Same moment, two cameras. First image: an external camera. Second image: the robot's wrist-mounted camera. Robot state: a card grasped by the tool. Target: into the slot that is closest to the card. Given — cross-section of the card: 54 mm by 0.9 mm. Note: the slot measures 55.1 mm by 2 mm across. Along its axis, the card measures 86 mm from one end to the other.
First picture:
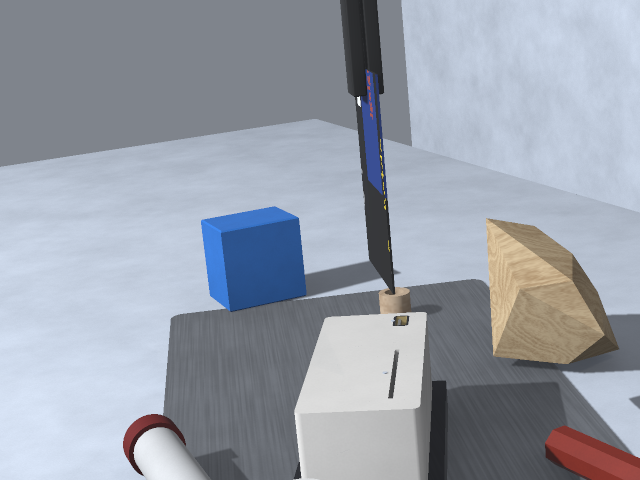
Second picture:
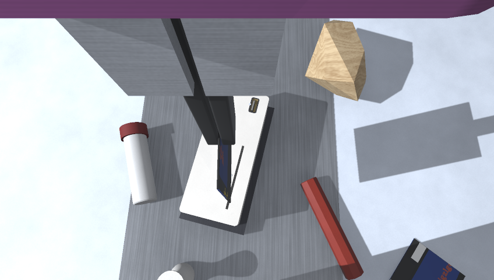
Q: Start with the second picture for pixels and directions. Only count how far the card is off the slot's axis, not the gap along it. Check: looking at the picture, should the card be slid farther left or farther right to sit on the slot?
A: Farther right

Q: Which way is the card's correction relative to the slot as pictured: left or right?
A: Right

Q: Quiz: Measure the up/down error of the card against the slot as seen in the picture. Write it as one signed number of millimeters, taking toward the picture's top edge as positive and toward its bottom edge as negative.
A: +2.5 mm

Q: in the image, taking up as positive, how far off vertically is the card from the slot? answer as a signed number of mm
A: +2.5 mm

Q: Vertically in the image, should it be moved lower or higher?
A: Lower

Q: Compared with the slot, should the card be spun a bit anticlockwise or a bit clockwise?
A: clockwise

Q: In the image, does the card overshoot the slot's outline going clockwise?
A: No.

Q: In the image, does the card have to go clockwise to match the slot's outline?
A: Yes.
